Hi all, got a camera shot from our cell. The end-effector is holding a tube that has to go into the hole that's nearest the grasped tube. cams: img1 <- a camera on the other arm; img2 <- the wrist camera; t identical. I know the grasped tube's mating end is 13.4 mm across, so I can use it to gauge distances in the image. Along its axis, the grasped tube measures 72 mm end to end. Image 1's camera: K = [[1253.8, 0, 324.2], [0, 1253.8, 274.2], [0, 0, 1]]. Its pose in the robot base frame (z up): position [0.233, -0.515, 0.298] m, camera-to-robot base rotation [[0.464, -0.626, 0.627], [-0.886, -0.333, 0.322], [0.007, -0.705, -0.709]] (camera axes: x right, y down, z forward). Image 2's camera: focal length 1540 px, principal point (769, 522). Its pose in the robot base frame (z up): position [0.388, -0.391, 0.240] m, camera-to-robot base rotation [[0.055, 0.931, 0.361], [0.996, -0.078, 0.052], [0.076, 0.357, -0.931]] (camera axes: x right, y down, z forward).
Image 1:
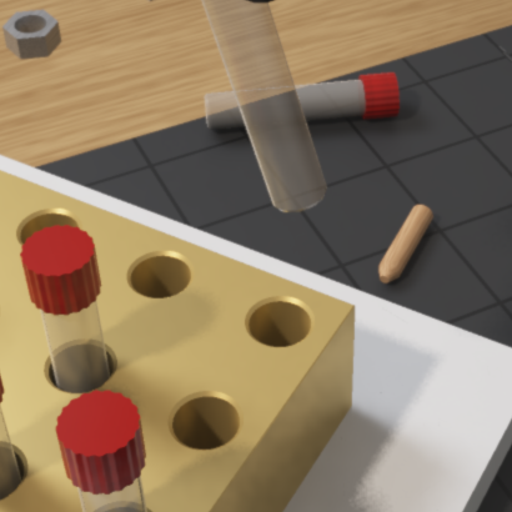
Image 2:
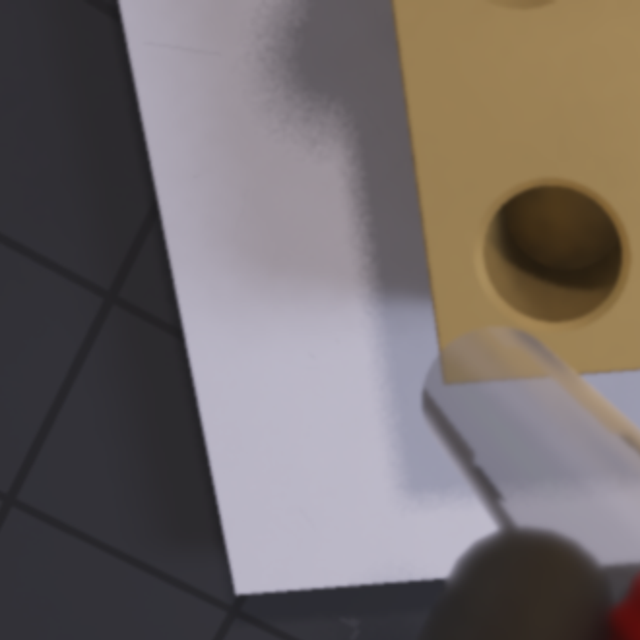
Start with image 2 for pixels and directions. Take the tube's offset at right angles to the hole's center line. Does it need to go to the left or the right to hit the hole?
right
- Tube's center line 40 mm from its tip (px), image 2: (627, 545)
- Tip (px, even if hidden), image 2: (491, 394)

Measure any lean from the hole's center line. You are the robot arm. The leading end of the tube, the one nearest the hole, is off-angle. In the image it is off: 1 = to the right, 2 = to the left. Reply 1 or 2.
2

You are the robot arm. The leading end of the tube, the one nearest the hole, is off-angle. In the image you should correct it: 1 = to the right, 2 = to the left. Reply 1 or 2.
1
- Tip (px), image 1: (300, 197)

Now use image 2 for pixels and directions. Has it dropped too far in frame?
Yes

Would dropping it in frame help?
No
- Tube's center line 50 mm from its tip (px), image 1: (236, 5)
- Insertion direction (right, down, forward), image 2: [-0.08, -0.36, 0.93]
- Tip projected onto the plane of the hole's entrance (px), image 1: (301, 314)
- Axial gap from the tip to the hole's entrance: 40.5 mm
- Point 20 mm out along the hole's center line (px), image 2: (542, 294)
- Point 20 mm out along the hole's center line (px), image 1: (278, 266)
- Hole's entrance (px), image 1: (279, 321)
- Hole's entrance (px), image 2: (552, 256)

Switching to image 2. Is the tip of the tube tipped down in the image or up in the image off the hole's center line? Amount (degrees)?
0°

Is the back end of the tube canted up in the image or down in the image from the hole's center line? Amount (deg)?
0°
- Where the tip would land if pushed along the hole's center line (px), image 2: (523, 298)
